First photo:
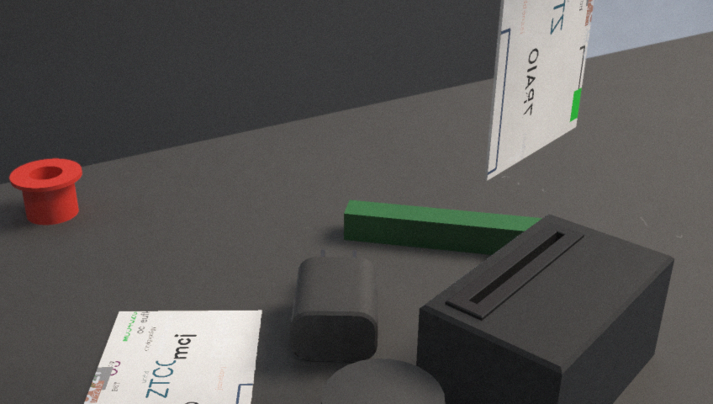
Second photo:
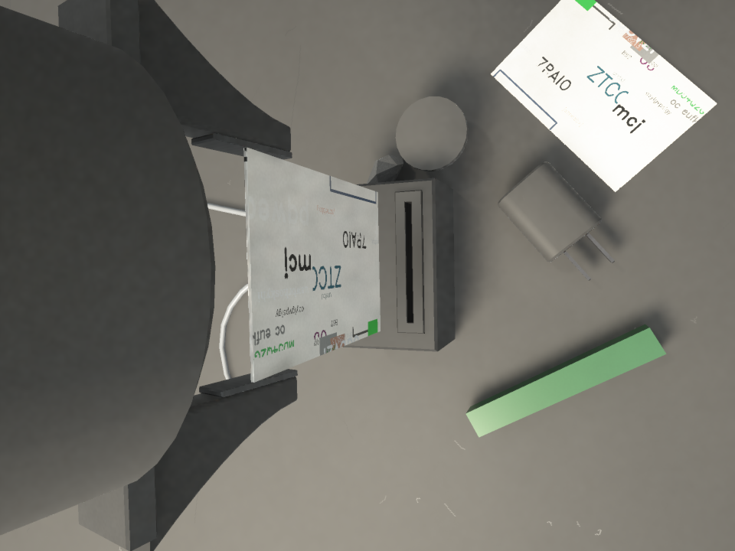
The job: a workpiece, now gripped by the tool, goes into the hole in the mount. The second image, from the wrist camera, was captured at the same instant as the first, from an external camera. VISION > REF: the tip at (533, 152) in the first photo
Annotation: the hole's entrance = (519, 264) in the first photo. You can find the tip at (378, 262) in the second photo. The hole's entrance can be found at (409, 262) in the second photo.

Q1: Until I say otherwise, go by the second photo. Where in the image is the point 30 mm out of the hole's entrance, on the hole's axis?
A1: (387, 262)

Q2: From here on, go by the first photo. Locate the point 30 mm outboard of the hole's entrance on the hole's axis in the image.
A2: (529, 181)

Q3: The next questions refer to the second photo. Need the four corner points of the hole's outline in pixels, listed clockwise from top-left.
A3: (404, 201), (411, 201), (413, 322), (406, 322)

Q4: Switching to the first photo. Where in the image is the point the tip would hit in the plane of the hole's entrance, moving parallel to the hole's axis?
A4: (520, 265)

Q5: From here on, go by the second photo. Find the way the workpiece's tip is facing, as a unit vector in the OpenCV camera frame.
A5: [0.37, -0.04, 0.93]

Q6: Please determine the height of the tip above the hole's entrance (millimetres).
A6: 40

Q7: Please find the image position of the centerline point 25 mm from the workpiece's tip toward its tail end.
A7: (353, 262)

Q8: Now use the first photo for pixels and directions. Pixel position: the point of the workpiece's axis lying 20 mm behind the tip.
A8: (541, 89)

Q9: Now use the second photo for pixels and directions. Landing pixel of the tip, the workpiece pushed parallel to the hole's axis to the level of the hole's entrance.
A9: (408, 261)

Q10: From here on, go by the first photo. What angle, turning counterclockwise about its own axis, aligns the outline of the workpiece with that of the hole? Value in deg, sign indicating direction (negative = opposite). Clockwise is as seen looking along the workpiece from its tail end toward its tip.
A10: 0.0
